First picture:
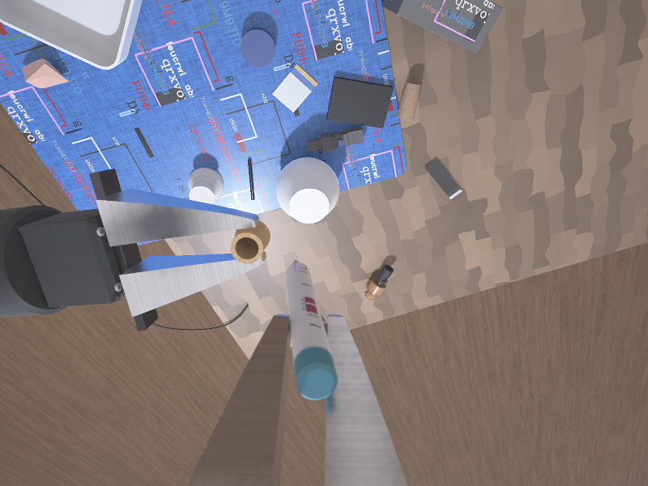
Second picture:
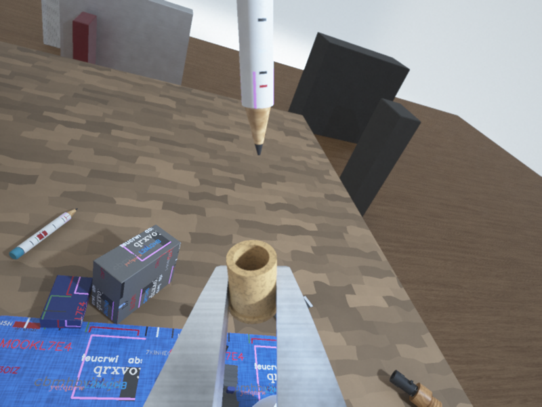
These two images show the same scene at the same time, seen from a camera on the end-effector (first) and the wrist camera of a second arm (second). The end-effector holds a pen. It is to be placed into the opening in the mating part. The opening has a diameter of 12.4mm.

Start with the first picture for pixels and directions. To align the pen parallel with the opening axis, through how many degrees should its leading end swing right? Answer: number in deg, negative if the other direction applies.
+5
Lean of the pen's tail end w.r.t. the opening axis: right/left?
Right
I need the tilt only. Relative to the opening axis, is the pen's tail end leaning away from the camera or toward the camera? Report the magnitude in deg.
Toward, 3°
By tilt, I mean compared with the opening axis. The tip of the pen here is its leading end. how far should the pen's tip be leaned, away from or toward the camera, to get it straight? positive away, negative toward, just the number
-3°
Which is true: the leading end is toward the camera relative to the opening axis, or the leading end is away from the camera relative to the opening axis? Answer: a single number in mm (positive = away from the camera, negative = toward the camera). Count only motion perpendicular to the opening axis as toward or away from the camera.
-10
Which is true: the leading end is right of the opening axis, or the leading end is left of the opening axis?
Right
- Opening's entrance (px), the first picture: [246, 248]
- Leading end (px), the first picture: [295, 261]
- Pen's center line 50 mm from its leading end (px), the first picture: [303, 304]
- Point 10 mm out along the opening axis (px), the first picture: [243, 254]
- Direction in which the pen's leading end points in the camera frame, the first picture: [-0.12, -0.27, 0.96]
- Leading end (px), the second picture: [259, 154]
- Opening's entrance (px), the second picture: [251, 257]
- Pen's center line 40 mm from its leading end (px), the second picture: [255, 31]
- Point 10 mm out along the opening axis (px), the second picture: [250, 235]
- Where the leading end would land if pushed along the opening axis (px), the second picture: [260, 209]
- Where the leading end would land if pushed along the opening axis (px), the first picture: [297, 245]
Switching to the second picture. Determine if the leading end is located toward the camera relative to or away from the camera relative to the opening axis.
Away
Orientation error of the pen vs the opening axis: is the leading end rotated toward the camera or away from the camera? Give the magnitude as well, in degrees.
Toward, 6°
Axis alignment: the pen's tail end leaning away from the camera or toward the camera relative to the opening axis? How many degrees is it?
Away, 6°
